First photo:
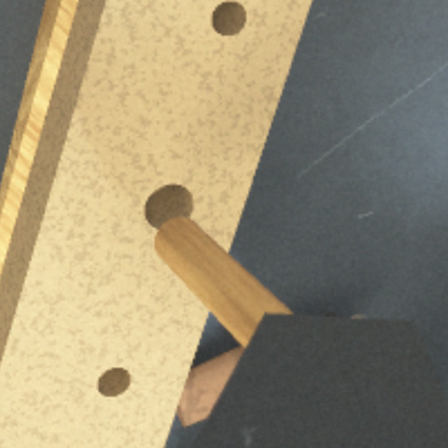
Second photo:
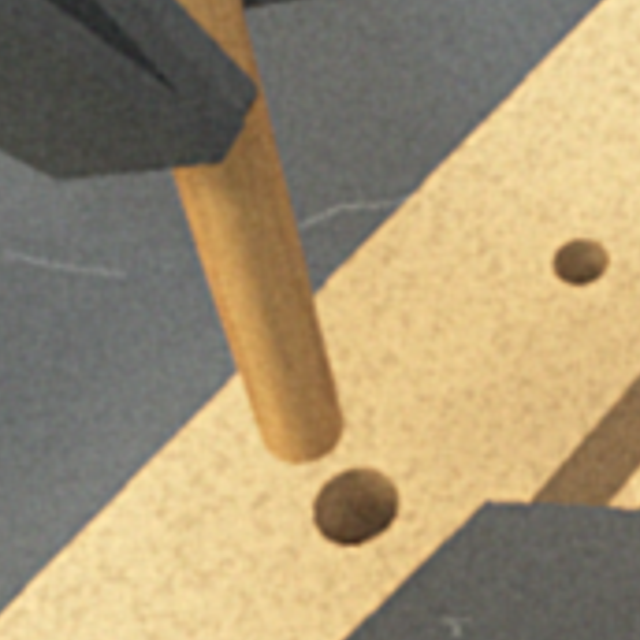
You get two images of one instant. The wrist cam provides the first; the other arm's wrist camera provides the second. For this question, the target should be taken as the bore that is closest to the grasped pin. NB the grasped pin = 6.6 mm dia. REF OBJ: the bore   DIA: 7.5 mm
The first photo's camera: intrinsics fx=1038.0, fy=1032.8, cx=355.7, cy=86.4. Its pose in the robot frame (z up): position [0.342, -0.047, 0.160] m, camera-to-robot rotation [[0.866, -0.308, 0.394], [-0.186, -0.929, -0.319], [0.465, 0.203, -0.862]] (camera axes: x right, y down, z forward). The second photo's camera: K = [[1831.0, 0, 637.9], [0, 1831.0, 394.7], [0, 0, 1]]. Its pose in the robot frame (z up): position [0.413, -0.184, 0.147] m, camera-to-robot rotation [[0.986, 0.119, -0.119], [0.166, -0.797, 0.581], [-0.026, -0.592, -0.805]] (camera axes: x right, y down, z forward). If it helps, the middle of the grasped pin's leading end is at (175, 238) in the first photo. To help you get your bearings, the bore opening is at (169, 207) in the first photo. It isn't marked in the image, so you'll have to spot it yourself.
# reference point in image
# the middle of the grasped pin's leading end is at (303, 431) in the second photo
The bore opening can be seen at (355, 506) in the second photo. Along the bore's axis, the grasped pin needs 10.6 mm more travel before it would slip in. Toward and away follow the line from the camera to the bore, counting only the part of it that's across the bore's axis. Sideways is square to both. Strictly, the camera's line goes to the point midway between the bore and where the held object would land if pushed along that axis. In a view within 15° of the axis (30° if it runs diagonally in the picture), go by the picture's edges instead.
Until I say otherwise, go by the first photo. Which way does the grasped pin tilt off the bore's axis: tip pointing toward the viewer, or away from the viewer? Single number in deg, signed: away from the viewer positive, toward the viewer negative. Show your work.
Tip at (175, 238)
20 mm back along its center line: (237, 299)
If it were straight, that would be at (222, 312)
The difference has a component of 1.0 px toward the viewer
At about 6.65 px/mm, that's 1.0 / 6.65 = 0.2 mm
Its rear end leans asin(0.2 / 20) = 1° that way, so its tip points away from the viewer
Final answer: 1

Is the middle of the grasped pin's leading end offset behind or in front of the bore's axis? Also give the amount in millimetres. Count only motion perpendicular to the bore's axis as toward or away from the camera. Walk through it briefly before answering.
The first photo: tip at (175, 238), bore at (169, 207)
The second photo: tip at (303, 431), bore at (355, 506)
Let g be the gap along the axis, d the offset away from the first photo's camera, and s the offset to the right in the first photo
s ≈ -1.6 mm
In the first photo it looks 4.0 mm out along the axis: 0.51 g + 0.86 d + 0.01 s = 4.0
In the second photo it looks 7.1 mm out along the axis: 0.51 g - 0.8 d - 0.33 s = 7.1
Solving: g = 10.5 mm, d = -1.5 mm
Final answer: in front, 1.5 mm

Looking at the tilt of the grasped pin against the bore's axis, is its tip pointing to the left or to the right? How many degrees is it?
left, 7°
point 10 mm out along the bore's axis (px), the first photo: (189, 238)
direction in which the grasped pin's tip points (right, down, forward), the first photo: [-0.52, -0.26, 0.82]
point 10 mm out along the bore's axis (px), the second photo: (325, 448)
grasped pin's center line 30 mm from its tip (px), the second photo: (235, 194)
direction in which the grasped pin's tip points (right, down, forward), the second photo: [-0.01, 0.53, 0.85]
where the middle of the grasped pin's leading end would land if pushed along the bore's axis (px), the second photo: (336, 492)
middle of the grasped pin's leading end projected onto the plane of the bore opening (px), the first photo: (155, 205)
